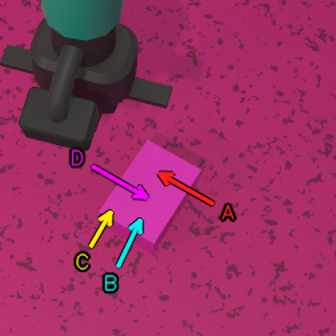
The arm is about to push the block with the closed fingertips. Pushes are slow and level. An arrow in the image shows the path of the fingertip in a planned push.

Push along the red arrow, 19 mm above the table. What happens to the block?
It slides, and turns counterclockwise by about 40° (seen from above).

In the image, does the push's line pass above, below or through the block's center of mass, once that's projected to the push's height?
Above it

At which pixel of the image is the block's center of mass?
[149, 196]

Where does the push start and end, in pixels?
From [212, 203] to [160, 174]
